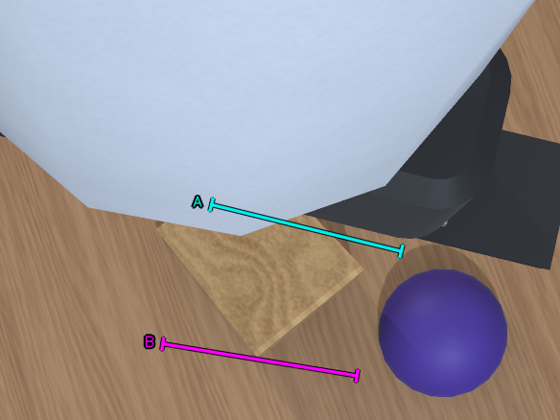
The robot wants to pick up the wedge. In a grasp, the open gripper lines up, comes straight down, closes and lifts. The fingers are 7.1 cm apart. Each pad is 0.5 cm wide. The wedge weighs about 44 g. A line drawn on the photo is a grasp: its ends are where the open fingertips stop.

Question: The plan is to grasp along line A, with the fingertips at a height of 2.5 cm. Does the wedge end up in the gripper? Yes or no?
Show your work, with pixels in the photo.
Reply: Open fingertips: [211, 204] and [401, 251]
Way in: clear.
The fingers overlap it by 0.9 cm from their tips.
They meet a corner or a slope.
That's too steep for friction to hold.
Answer: No
